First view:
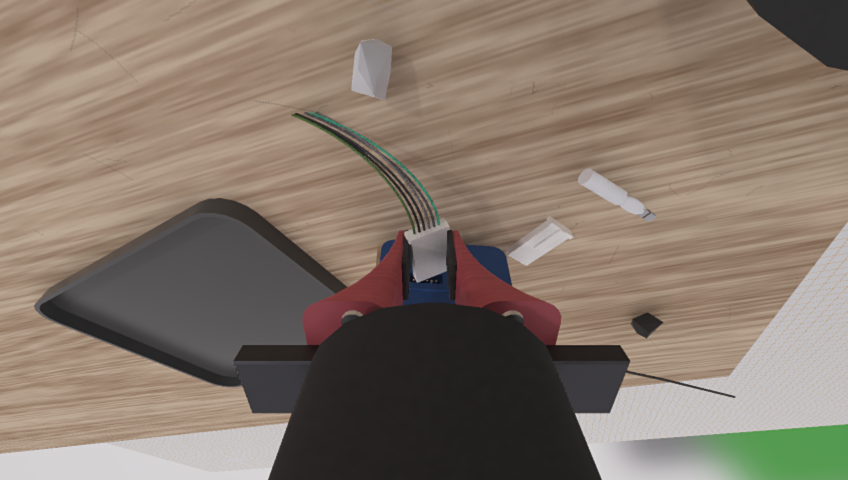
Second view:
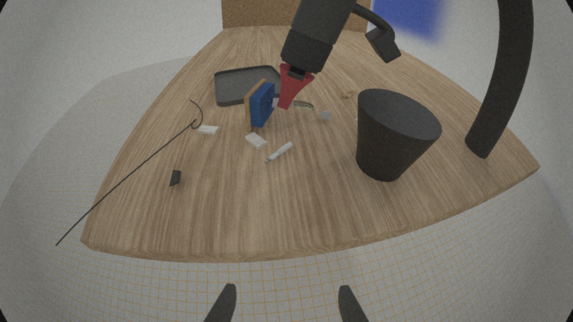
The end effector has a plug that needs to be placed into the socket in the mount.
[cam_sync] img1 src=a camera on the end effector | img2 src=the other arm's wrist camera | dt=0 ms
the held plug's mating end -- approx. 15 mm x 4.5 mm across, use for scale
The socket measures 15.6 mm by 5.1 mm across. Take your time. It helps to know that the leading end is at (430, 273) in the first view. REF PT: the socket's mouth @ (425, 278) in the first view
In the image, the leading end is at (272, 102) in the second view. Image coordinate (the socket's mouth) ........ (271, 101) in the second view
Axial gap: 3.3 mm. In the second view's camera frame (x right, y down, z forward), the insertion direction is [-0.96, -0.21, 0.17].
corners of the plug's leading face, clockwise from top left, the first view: (413, 275), (444, 263), (448, 270), (417, 283)
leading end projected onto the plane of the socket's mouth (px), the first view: (430, 277)
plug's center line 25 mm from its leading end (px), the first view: (427, 236)
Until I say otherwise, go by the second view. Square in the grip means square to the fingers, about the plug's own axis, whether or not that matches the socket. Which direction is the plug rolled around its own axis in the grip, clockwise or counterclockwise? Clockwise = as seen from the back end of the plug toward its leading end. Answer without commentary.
counterclockwise
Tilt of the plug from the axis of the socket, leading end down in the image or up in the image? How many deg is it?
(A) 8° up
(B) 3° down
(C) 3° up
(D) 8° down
D
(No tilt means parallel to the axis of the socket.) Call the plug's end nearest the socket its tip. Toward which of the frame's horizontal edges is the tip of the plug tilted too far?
Toward the bottom edge
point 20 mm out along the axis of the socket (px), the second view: (284, 103)
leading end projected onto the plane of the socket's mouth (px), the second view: (270, 102)
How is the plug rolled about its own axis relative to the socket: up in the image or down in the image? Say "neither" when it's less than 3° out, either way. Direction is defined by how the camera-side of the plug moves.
down
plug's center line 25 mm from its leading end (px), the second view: (289, 103)
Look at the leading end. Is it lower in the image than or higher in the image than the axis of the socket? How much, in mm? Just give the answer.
lower, 2 mm
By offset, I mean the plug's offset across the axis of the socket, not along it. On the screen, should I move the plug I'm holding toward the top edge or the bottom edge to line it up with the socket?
top
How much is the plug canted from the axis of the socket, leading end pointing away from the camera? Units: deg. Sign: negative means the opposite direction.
-6
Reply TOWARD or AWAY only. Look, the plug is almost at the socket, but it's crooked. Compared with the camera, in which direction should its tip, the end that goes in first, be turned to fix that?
AWAY
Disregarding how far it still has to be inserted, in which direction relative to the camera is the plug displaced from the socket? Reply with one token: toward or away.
toward
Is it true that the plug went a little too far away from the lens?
No
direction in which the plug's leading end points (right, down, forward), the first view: [0.07, 0.63, 0.77]
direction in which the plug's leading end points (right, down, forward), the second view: [-0.99, -0.05, 0.10]
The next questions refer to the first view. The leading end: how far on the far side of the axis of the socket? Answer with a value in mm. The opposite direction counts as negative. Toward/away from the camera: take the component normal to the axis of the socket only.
1
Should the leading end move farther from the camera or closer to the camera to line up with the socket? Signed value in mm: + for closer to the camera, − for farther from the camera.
1
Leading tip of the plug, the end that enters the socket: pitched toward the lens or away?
Away
